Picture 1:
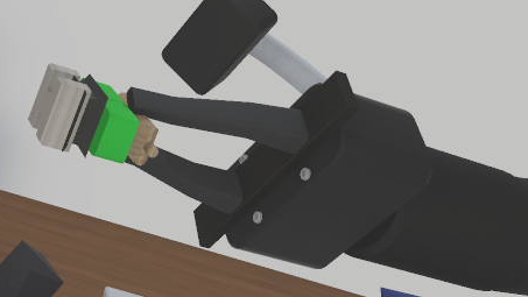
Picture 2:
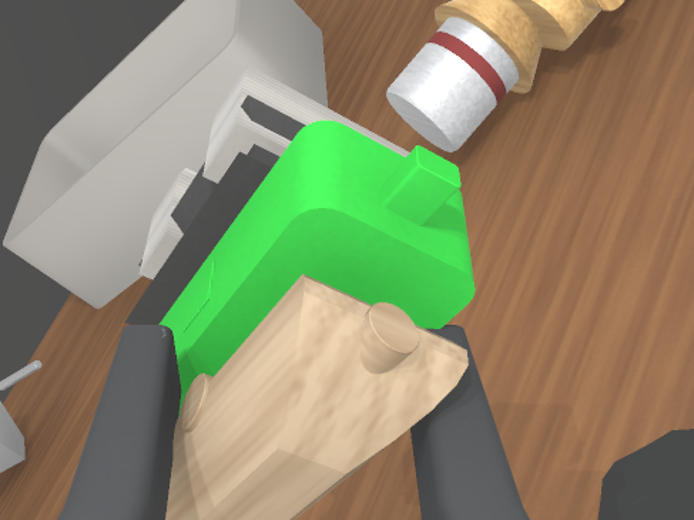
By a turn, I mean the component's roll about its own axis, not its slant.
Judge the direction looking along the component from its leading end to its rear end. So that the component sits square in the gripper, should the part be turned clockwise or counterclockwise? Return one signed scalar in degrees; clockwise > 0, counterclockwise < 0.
31
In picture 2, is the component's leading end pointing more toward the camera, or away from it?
away
